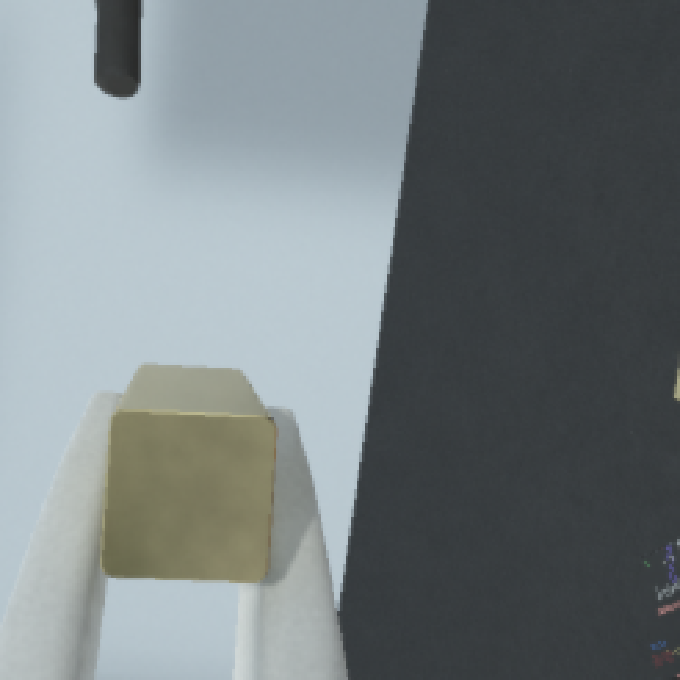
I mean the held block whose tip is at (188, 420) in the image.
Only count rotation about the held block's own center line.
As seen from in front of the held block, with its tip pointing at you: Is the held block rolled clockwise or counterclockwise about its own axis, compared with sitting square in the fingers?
clockwise

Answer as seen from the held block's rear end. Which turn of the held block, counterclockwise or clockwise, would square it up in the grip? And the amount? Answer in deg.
clockwise, 2.4°
